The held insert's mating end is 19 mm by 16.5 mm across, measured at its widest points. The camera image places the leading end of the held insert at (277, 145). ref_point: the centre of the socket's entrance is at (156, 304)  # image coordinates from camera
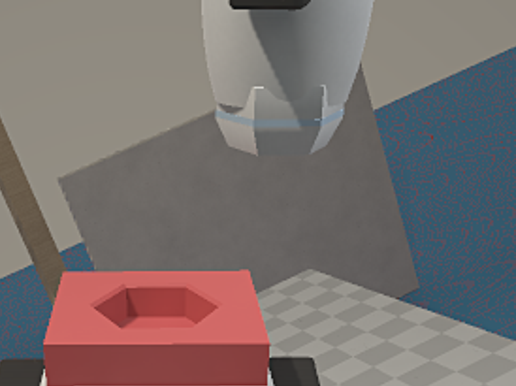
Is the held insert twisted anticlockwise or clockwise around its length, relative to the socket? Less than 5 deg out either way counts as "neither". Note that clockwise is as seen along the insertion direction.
neither
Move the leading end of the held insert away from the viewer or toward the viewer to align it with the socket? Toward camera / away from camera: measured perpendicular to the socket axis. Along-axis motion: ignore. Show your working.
Leading end at (277, 145), socket at (156, 304)
Gap along the axis ≈ 28.5 mm
Pushed straight in, it lands at (266, 317)
Its miss has a component of 11.0 px toward the viewer
Scale that way ≈ 2.29 px/mm
Offset = 11.0 / 2.29 = 4.8 mm
=> away
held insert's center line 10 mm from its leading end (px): (281, 76)
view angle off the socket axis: 67 deg
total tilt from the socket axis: 0 deg
